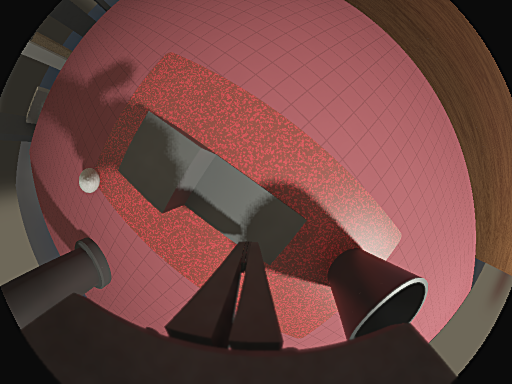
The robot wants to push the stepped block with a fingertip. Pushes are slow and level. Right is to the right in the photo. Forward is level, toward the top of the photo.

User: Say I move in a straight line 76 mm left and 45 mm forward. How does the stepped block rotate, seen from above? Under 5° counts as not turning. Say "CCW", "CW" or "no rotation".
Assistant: CW
